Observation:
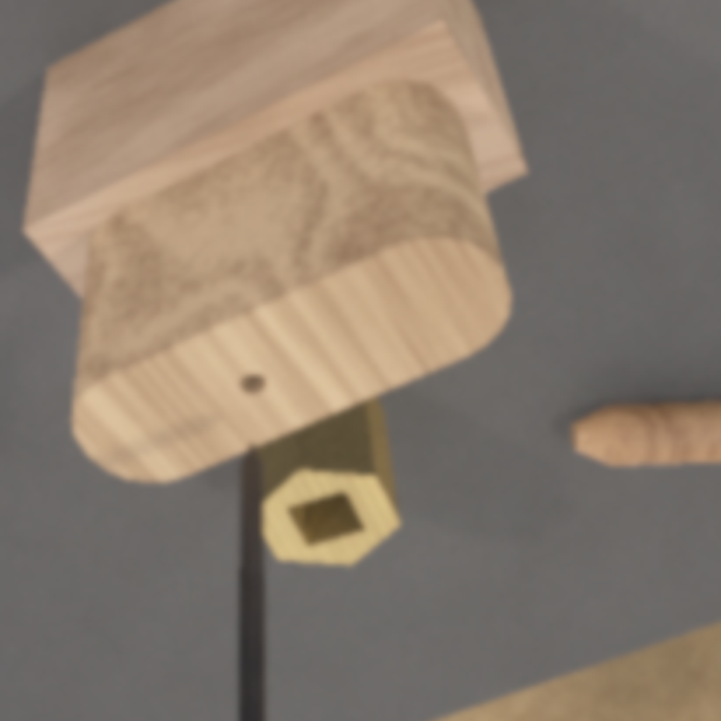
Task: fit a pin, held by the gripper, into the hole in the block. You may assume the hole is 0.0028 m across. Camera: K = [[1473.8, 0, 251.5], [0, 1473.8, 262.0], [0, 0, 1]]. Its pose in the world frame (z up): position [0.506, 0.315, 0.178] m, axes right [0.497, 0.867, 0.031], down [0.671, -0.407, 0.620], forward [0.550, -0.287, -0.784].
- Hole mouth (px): (253, 383)
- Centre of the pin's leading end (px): (251, 444)
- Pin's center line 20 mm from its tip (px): (251, 584)
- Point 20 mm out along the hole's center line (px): (259, 531)
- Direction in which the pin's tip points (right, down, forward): [0.00, -0.52, 0.85]
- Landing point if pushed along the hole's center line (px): (249, 397)
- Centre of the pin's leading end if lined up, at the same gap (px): (255, 430)
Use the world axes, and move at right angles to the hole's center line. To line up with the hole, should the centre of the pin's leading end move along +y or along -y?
+y
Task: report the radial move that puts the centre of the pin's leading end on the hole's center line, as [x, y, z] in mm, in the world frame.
[-1.5, 1.3, 0.0]
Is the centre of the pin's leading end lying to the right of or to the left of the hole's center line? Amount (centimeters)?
0.04 cm left
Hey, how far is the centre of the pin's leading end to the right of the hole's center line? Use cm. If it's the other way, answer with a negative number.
-0.04
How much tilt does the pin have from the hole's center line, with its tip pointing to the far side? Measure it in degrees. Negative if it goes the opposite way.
7
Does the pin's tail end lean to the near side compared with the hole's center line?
Yes
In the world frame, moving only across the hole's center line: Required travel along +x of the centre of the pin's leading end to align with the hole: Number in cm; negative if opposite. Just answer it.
-0.15
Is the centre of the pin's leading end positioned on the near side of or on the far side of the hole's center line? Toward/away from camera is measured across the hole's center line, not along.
Far side
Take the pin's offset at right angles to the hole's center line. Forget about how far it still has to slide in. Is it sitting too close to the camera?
No
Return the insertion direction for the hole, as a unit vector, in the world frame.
[0.00, 0.00, -1.00]
